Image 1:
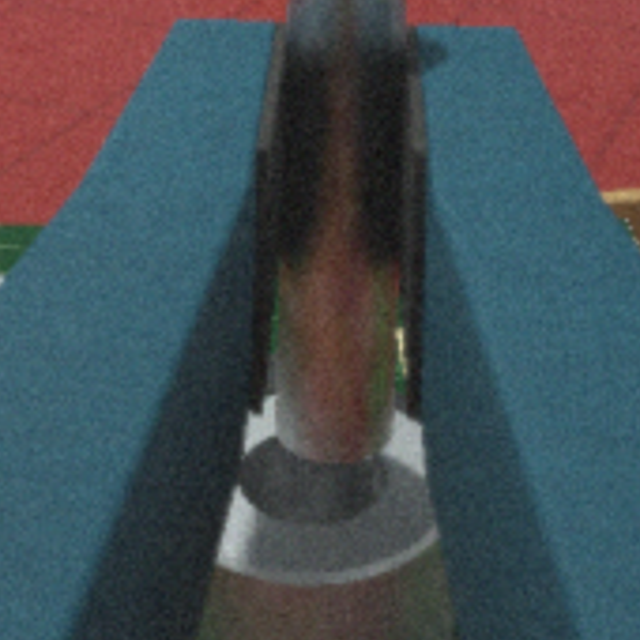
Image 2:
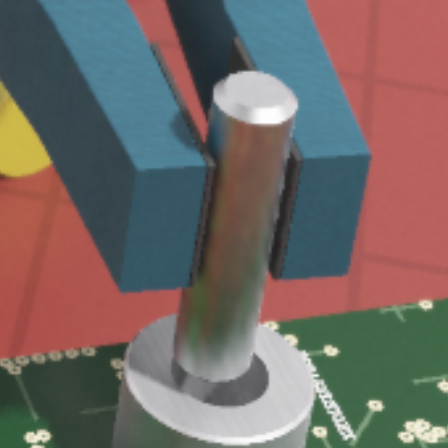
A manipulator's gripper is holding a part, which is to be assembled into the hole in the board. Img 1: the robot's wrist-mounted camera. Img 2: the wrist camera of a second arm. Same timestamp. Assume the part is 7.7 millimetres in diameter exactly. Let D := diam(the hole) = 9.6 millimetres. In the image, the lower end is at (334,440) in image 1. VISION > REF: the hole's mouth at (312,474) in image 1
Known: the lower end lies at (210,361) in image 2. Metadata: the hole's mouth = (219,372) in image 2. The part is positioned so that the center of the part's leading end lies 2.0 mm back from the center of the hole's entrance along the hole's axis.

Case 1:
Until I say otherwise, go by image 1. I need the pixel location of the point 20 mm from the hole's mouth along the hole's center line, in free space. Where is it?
(321,164)
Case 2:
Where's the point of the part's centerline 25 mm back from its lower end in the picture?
(345,54)
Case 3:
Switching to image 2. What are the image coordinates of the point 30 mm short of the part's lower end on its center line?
(252,111)
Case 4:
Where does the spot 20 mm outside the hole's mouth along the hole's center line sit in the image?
(247,210)
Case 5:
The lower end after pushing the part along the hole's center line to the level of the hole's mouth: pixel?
(207,376)
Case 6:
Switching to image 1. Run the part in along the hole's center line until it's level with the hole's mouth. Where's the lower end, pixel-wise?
(333,470)
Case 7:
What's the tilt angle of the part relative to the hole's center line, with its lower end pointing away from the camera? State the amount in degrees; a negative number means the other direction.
0
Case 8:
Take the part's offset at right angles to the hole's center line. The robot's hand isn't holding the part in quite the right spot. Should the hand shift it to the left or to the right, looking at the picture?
It should shift it to the left.
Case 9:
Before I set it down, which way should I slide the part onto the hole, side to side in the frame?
Left
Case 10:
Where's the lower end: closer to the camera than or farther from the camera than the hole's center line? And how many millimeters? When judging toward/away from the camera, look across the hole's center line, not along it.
farther, 0.4 mm
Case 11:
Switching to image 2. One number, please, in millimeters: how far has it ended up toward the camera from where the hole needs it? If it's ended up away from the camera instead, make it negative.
+0.9 mm
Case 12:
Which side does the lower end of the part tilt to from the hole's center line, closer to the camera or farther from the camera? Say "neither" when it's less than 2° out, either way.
neither
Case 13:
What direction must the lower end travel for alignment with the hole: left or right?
right
